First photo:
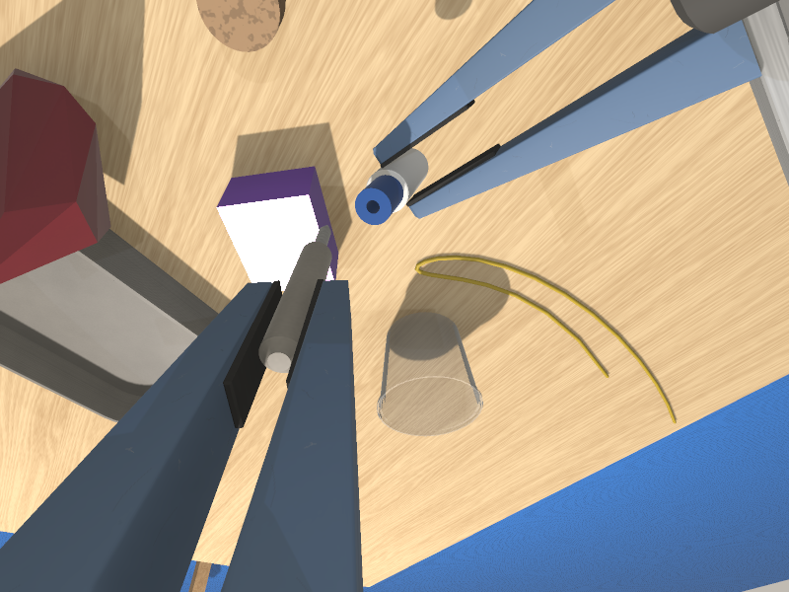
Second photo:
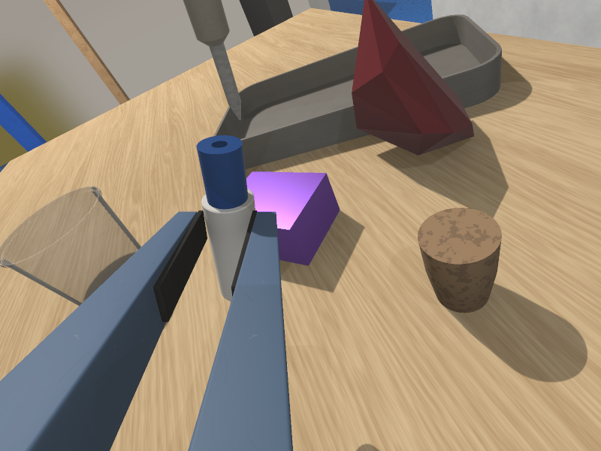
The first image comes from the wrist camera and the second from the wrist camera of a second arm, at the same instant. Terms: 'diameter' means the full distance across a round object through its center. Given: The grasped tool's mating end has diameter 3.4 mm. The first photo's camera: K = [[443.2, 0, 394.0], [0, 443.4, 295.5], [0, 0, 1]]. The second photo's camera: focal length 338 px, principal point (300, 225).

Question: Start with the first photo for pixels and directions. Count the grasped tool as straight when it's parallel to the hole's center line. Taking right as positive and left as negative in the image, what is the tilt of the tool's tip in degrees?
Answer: -15°

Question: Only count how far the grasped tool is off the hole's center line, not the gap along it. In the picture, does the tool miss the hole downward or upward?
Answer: It misses downward in the picture.

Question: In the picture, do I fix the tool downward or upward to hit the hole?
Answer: Fix it upward in the picture.

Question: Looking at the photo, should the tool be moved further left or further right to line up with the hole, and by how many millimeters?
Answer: Further right, 13.8 mm

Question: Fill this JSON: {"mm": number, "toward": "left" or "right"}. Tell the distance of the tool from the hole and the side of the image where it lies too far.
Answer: {"mm": 13.8, "toward": "left"}
